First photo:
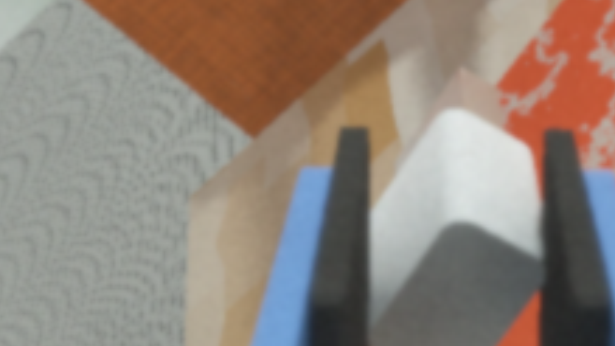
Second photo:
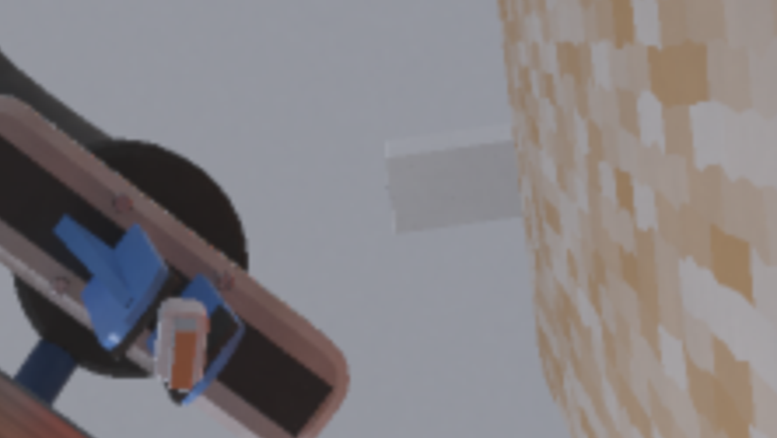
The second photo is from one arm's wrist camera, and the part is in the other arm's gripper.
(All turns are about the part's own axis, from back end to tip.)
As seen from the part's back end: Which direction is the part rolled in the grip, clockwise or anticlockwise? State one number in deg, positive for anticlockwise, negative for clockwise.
-32

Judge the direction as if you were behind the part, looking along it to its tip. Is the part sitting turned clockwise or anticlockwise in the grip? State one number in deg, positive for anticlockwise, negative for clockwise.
-32

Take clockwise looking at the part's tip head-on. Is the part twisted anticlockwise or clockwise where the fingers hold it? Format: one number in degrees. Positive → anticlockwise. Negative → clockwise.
32
